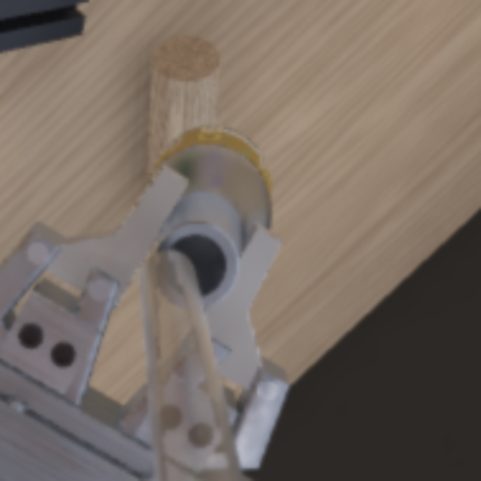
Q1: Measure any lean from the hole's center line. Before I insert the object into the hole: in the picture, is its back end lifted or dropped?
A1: Dropped
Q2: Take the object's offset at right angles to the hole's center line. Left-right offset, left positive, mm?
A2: 5.0 mm
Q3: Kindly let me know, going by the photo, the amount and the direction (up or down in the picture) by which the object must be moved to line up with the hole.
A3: Up, 1.2 mm
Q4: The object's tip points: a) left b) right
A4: a
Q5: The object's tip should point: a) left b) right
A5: b
